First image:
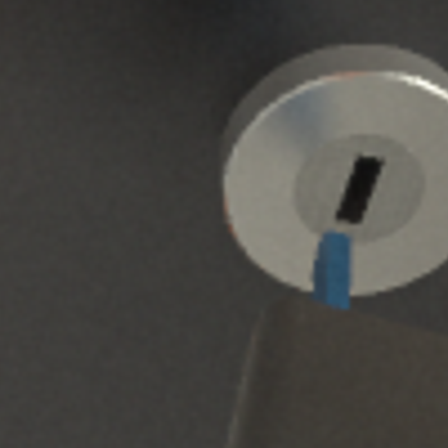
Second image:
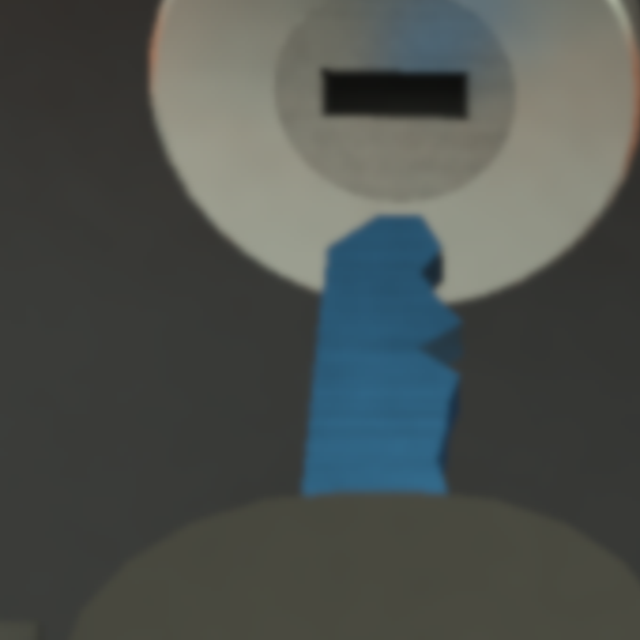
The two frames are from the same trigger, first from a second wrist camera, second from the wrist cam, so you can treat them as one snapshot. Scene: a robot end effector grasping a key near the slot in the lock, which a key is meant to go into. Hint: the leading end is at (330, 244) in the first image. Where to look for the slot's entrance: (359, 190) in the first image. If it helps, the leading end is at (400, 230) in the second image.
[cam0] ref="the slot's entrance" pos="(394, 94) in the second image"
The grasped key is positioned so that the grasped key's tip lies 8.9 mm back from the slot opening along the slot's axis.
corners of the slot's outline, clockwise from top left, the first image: (357, 154), (385, 159), (360, 224), (333, 220)
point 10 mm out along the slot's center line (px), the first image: (373, 248)
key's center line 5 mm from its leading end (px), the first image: (328, 276)
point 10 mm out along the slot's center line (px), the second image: (376, 174)
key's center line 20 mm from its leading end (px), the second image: (384, 472)
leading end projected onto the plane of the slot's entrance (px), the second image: (416, 157)
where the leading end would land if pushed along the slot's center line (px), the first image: (319, 192)
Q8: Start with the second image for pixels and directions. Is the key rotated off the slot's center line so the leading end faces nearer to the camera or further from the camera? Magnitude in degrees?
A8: 8° nearer
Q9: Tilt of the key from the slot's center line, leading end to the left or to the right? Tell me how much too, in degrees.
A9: 5° left
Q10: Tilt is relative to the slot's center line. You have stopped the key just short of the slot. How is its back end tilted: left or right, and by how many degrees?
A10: Right, 5°
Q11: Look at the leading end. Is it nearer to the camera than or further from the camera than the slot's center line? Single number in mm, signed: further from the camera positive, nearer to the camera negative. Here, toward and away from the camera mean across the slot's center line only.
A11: 3.5
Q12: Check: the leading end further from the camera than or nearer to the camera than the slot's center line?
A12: further
